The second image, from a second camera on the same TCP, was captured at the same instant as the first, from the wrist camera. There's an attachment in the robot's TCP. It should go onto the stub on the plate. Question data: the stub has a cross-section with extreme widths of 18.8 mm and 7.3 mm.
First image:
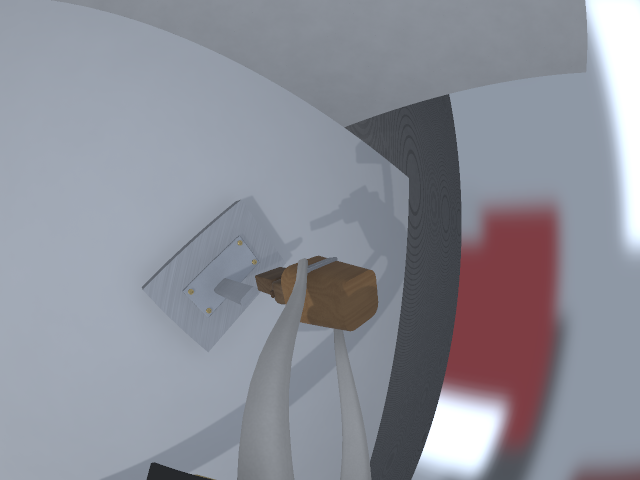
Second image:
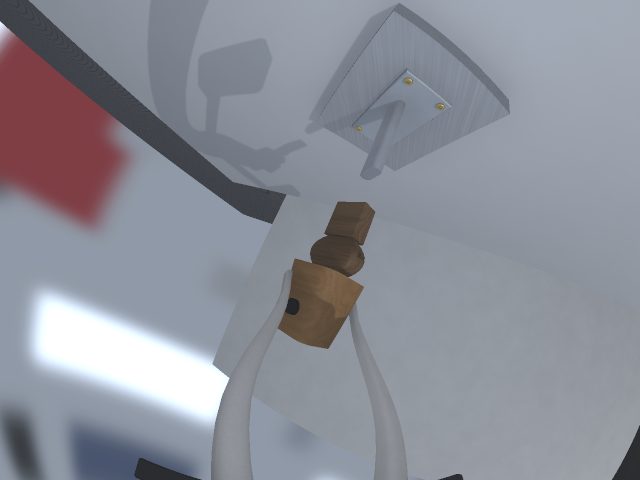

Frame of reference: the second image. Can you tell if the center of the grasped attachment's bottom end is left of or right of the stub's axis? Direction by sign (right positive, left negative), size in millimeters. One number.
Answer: -0.6

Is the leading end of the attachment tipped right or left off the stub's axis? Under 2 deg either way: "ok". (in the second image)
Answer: ok

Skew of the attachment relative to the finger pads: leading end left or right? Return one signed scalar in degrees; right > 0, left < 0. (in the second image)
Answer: 0

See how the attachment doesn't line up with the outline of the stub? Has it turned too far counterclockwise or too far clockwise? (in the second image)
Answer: clockwise

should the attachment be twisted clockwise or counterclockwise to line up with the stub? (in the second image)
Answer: counterclockwise

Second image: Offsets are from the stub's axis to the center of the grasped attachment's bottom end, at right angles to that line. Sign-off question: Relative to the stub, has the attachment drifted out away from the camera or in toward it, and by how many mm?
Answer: Out away from the camera, 17.9 mm

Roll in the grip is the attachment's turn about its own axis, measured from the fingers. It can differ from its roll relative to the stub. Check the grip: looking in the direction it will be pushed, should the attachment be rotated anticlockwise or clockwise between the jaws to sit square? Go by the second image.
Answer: It should be rotated anticlockwise between the jaws.

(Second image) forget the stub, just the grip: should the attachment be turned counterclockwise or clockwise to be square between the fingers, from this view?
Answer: counterclockwise

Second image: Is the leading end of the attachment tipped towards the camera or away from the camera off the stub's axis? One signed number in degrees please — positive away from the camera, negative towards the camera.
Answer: 2

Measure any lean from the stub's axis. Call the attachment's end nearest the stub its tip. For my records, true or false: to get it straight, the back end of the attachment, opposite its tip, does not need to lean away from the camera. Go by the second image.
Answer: False
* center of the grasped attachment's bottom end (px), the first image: [269, 278]
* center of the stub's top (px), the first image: [249, 296]
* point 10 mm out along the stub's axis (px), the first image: [255, 298]
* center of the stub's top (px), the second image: [370, 174]
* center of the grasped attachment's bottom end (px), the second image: [356, 206]
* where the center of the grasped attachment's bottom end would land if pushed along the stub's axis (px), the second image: [364, 186]
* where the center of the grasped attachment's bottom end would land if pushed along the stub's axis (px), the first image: [259, 276]

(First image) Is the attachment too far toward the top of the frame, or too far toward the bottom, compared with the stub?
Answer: Too far toward the top

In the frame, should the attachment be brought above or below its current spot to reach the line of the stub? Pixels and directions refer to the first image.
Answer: Below
